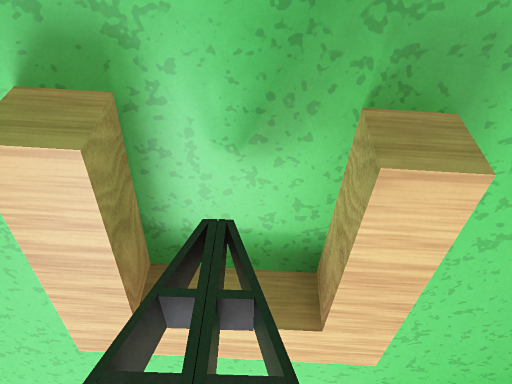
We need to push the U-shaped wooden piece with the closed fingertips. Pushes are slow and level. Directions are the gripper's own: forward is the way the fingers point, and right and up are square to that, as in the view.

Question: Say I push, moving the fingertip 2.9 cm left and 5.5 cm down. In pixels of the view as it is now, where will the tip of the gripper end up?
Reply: [142, 332]

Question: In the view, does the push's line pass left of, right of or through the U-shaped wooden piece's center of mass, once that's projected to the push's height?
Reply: Left of it

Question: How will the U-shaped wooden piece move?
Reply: It slides, and turns counterclockwise by about 10° (seen from above).

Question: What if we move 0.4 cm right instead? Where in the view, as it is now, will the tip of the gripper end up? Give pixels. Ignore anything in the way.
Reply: [233, 230]

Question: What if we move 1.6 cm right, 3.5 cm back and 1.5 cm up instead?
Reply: [295, 337]
